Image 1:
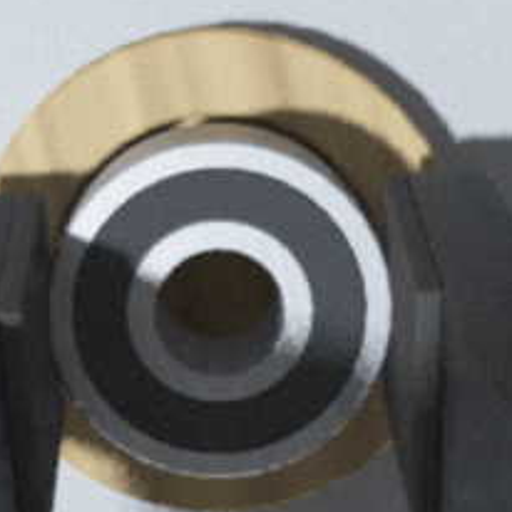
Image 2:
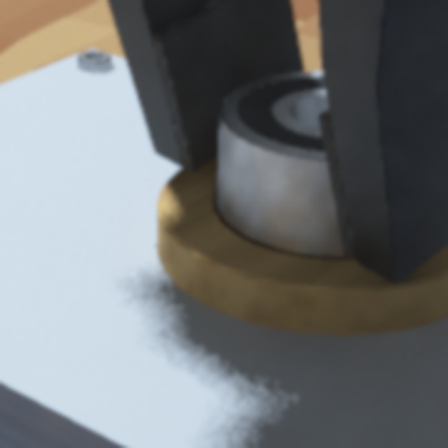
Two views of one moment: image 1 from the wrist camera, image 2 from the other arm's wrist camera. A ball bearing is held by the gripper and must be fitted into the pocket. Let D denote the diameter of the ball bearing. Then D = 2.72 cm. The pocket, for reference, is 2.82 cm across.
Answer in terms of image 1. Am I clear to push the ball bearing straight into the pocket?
Yes. It's lined up and straight, so guide it straight in.
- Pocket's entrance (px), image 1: [217, 277]
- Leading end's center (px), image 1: [217, 280]
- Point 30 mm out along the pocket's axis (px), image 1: [222, 367]
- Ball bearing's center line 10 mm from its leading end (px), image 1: [219, 305]
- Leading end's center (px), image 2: [326, 203]
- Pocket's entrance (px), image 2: [327, 204]
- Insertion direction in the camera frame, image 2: [-0.01, 0.90, 0.44]
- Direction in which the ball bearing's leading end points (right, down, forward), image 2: [-0.01, 0.90, 0.44]
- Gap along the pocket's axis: 0.2 mm
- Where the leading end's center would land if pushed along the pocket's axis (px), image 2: [326, 205]
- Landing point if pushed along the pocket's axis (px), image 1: [217, 279]
